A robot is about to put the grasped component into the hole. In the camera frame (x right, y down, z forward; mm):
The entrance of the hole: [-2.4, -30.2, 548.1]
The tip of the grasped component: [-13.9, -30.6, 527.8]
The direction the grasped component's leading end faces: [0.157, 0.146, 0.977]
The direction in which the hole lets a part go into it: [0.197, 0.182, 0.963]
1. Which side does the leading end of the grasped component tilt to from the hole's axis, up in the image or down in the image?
up
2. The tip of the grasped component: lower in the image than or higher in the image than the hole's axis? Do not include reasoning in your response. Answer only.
lower
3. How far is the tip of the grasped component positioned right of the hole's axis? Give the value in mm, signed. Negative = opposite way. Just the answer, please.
-7
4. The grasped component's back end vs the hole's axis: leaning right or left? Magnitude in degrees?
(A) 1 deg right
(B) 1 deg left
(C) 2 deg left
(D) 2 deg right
D
